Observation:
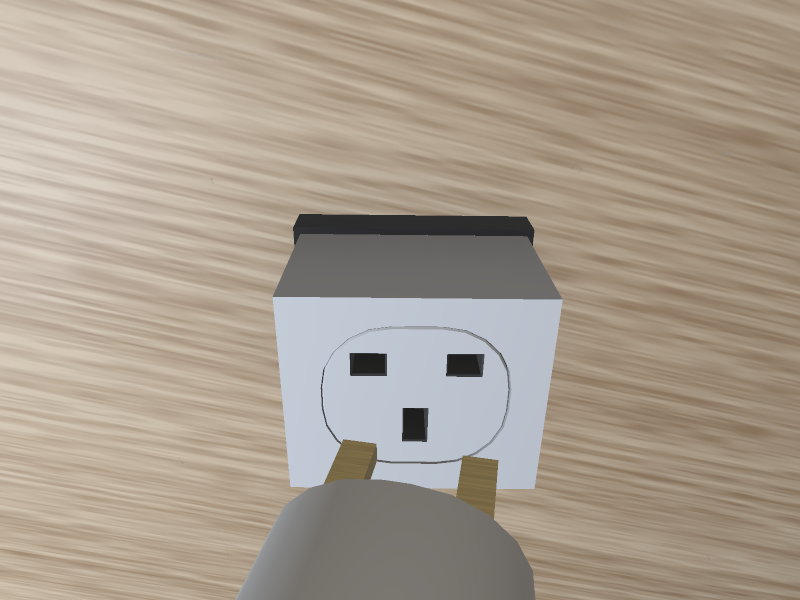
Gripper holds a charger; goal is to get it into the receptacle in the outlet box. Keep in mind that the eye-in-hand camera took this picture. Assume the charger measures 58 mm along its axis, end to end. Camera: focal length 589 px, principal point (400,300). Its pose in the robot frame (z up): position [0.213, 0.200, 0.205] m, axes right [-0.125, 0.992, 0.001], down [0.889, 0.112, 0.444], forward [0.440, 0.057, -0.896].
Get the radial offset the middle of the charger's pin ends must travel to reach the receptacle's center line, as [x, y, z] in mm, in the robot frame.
[-0.5, 0.2, 0.0]
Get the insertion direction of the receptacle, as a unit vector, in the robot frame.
[0.00, 0.00, -1.00]
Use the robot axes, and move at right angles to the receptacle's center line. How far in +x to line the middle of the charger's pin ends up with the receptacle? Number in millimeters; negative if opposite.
0
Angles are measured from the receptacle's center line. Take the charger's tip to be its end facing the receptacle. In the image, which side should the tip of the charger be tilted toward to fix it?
Left
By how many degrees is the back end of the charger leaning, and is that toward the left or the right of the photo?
12°, toward the left.
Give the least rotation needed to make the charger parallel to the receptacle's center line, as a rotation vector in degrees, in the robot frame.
[-11, -1, 0]
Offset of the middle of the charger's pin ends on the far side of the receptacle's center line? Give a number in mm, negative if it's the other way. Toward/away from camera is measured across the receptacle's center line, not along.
0
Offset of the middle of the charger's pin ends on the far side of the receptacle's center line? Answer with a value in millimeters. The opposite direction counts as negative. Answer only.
0
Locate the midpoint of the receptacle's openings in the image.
(415,399)
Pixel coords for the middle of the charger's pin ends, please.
(418,495)
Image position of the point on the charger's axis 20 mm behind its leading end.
(397,586)
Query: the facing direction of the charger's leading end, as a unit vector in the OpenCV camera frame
[0.20, -0.43, 0.88]
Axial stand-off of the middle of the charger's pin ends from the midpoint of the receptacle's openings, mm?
30 mm
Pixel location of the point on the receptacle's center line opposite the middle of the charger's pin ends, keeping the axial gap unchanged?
(419,493)
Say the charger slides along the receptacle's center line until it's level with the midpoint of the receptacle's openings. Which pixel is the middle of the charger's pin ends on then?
(414,401)
